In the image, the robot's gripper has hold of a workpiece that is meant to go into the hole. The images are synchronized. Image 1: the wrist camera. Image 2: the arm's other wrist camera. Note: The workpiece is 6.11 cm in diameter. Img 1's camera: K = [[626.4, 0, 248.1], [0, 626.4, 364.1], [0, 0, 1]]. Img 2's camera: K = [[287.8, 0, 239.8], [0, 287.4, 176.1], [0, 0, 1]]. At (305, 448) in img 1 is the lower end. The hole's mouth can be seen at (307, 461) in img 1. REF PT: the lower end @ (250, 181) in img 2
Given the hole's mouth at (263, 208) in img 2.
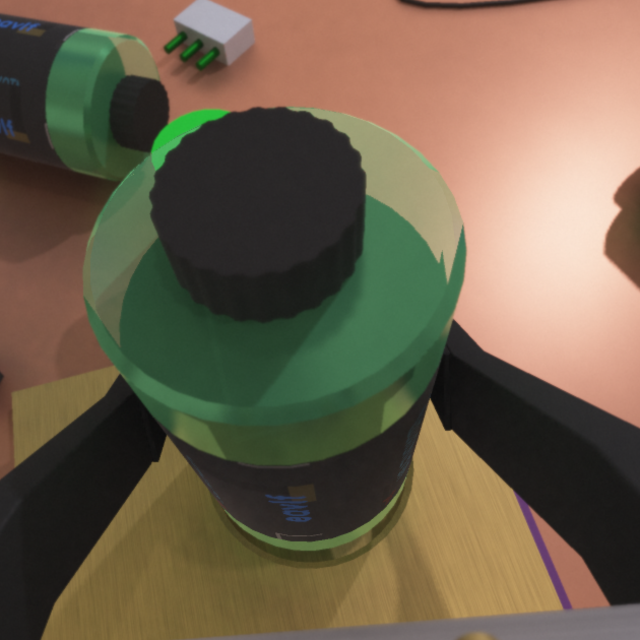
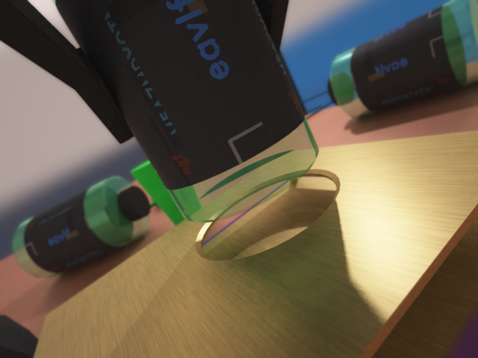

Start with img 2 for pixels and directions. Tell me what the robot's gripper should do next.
It's lined up and straight, so push it straight in.
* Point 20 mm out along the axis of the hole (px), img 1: (303, 440)
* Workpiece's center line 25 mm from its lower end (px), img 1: (299, 418)
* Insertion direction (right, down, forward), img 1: [0.14, 0.44, 0.89]
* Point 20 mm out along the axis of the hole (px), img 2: (242, 167)
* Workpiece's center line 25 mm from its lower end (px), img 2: (222, 128)
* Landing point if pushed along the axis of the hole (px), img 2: (263, 207)
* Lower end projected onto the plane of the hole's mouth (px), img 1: (308, 461)
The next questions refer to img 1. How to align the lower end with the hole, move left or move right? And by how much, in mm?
0 mm
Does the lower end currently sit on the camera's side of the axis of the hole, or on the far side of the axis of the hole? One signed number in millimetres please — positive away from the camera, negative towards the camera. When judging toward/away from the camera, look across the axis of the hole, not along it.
0
